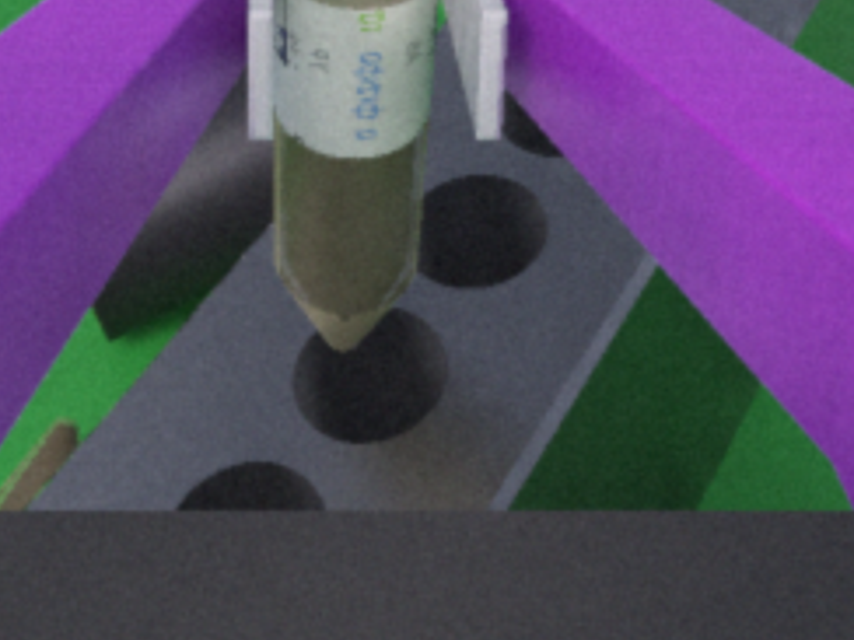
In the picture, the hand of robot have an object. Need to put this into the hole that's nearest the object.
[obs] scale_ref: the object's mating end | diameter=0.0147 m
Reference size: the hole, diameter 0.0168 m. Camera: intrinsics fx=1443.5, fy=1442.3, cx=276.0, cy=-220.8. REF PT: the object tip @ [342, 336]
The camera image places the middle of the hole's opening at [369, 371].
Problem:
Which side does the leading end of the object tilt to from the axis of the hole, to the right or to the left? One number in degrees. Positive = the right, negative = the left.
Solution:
-12
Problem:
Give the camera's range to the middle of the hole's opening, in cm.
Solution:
16.5 cm
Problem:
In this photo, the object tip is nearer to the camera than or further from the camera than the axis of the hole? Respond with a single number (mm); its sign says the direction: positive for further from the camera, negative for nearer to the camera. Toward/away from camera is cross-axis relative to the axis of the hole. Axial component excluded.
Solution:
+3.7
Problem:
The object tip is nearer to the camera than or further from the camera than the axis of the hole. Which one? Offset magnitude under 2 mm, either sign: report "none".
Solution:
further
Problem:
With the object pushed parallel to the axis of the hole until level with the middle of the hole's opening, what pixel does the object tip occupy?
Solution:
[346, 348]
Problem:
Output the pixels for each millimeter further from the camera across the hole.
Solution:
8.0
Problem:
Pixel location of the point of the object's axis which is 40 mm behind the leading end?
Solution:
[353, 60]
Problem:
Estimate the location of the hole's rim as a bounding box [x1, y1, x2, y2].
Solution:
[292, 306, 447, 443]
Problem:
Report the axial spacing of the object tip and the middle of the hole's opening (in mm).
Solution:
2.1 mm
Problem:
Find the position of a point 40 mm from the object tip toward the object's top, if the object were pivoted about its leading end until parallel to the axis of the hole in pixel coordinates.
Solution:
[255, 55]
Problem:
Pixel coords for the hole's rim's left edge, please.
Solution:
[293, 397]
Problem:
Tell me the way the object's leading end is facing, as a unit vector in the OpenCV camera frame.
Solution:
[0.00, 0.84, 0.54]
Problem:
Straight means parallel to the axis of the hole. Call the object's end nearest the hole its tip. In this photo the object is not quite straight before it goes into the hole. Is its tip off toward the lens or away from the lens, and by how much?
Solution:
Away from the lens, 5°
